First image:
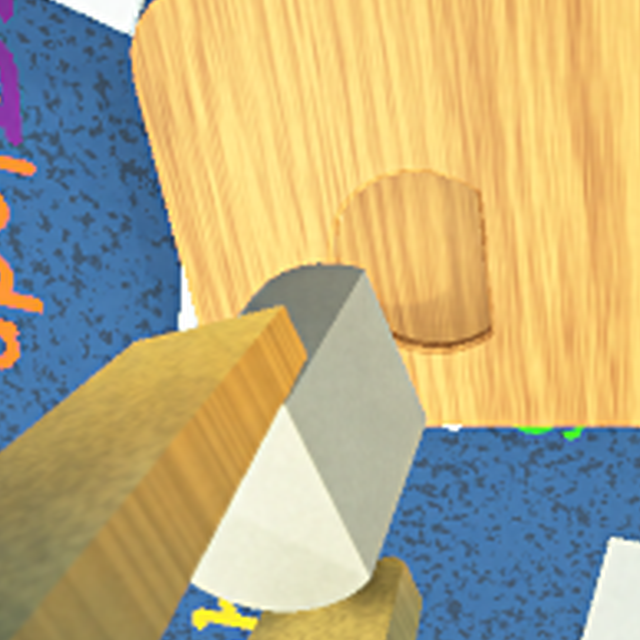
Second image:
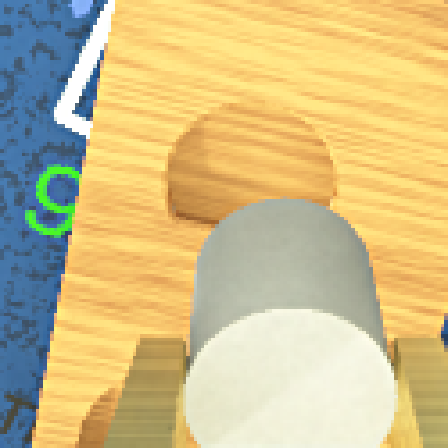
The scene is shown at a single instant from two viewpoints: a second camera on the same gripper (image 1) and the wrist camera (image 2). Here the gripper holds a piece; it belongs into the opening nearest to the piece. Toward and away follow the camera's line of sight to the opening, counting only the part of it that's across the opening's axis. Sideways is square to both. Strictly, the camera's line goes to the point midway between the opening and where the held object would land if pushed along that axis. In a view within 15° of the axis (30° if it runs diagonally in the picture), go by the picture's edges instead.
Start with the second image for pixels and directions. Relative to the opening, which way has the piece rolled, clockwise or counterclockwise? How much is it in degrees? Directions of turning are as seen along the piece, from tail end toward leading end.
Counterclockwise, 14°
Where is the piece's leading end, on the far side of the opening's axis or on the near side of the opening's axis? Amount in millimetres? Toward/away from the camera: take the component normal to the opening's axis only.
Near side, 1.6 mm
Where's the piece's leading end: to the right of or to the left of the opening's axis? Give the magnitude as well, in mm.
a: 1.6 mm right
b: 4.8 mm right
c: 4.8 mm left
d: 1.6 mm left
b
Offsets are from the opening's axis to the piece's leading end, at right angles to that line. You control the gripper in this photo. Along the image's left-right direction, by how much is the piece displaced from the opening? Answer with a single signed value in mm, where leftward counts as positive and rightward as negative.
-4.8 mm
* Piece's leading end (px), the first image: (342, 360)
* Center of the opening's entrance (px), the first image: (425, 266)
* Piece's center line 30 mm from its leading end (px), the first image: (275, 485)
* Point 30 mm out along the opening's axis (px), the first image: (387, 347)
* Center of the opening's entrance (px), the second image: (251, 186)
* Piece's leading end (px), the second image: (283, 280)
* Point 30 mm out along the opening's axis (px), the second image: (252, 256)
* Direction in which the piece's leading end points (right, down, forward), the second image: [0.00, -0.50, 0.87]
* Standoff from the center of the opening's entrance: 42.2 mm
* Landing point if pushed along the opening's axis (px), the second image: (277, 177)
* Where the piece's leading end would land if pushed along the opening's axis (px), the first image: (405, 242)
